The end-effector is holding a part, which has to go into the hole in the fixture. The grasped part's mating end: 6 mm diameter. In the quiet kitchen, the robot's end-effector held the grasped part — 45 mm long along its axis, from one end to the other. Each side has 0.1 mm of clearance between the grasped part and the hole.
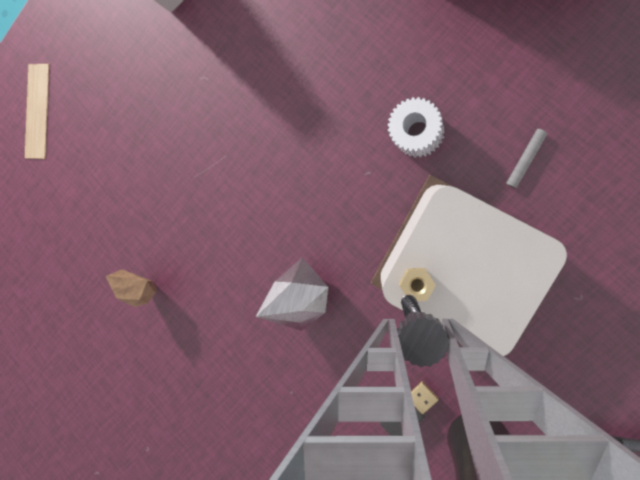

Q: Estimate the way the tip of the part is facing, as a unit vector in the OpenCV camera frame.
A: [0.09, -0.12, 0.99]
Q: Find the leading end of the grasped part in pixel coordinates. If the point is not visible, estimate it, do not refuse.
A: [408, 301]
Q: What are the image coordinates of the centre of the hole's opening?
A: [417, 285]
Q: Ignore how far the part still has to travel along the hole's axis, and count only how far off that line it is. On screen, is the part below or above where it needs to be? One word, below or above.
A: above
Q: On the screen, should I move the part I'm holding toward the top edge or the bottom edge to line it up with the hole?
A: bottom
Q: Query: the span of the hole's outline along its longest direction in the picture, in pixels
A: 14
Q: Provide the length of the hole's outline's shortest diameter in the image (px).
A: 13
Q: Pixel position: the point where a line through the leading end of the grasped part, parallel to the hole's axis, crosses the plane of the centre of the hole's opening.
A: [400, 278]
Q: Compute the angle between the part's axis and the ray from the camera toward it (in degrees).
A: 15
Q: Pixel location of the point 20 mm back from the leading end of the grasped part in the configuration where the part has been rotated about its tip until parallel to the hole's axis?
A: [414, 317]
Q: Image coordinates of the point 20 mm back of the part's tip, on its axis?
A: [414, 317]
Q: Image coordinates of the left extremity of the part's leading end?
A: [400, 301]
